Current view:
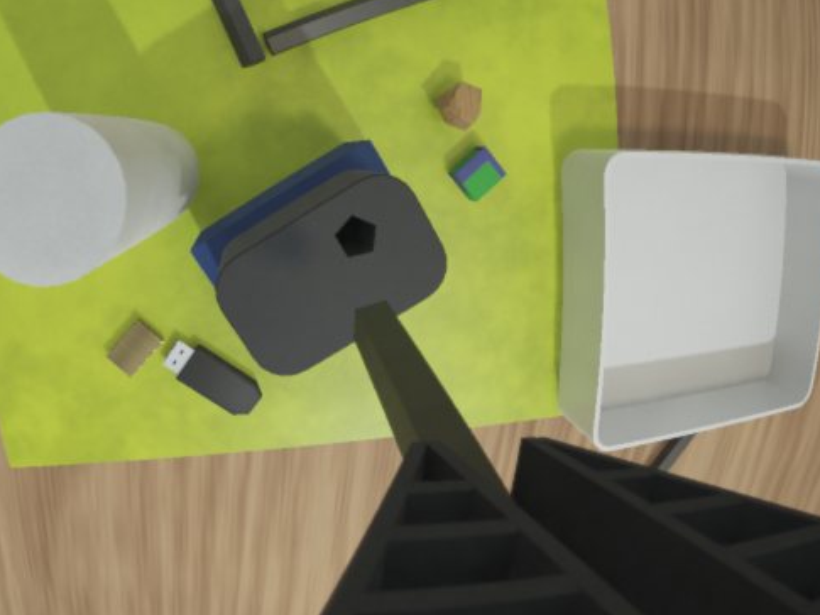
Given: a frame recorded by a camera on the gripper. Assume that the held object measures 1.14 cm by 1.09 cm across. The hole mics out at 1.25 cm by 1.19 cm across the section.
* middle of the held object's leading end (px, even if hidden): (375, 323)
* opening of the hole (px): (356, 237)
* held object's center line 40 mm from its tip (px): (419, 403)
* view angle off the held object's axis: 22°

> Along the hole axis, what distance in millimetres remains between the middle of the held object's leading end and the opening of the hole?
Hard to tell from nearly end-on: about 29 to 48 mm. A look from the side would help.
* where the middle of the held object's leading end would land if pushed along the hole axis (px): (344, 282)
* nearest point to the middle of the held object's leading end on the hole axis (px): (392, 264)

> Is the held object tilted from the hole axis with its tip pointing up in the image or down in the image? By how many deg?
up, 3°

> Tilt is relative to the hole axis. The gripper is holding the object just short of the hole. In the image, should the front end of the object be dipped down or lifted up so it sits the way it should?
down

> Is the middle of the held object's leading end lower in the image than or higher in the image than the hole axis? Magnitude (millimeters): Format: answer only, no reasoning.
lower, 14 mm

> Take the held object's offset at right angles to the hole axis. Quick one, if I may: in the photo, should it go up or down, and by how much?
Up, 14 mm

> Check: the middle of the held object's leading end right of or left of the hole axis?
left

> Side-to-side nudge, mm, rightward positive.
3 mm
